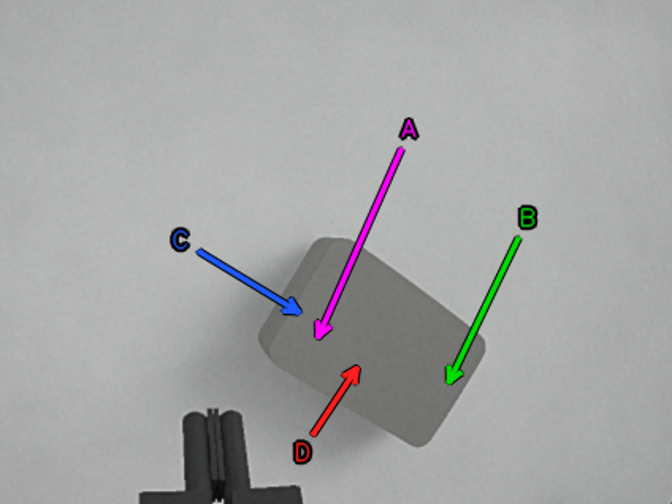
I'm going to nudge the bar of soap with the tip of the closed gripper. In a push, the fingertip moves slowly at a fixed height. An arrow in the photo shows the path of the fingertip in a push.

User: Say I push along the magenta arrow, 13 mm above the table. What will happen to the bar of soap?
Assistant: It slides, and turns counterclockwise by about 50° (seen from above).
